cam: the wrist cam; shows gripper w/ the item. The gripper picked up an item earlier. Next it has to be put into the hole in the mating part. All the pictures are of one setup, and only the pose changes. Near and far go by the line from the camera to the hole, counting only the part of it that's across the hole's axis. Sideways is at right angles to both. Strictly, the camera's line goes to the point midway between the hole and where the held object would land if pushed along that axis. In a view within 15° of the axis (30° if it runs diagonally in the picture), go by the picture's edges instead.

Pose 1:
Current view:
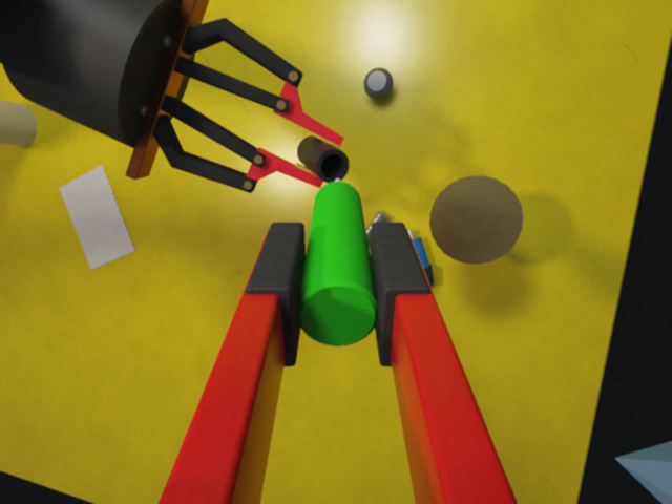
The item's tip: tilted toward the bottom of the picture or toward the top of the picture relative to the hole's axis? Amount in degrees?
0°
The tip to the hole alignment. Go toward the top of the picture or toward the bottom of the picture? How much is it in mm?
5.1 mm up

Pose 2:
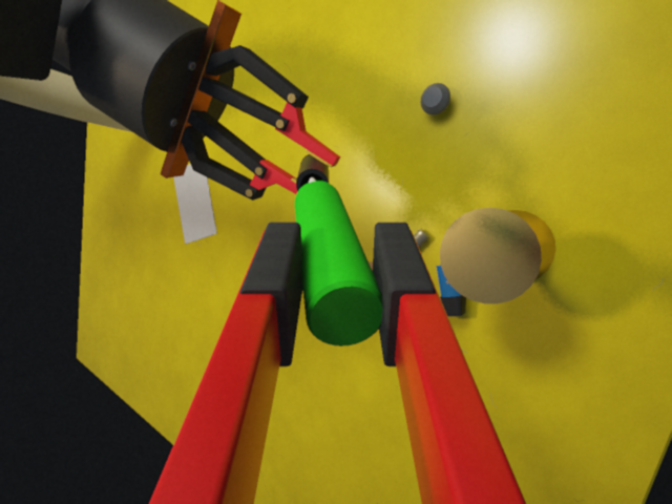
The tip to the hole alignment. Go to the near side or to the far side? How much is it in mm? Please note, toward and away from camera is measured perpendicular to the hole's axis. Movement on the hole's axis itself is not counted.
6.7 mm to the far side

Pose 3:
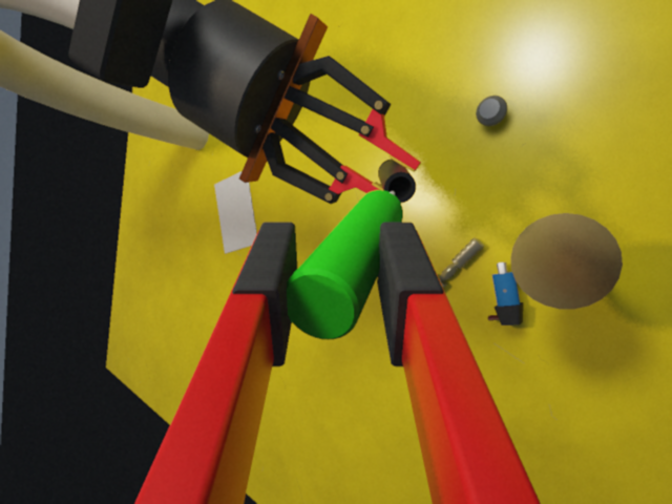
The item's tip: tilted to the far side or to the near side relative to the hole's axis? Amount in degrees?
10° to the far side
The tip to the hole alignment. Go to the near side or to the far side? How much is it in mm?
6.0 mm to the far side

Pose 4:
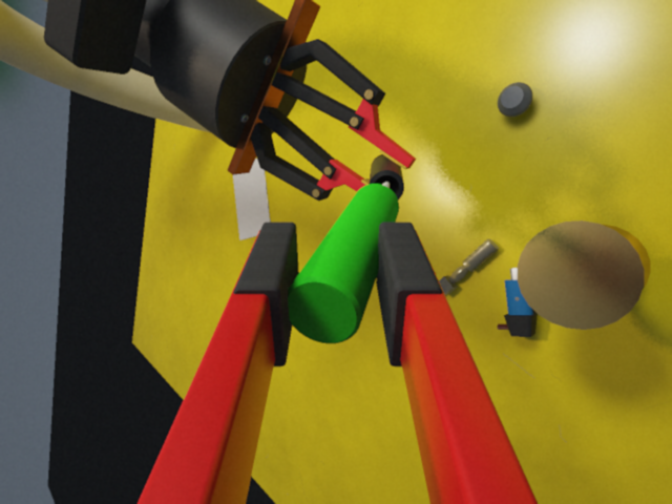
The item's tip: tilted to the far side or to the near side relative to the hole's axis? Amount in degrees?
1° to the far side
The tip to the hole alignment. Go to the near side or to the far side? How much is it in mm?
2.2 mm to the far side
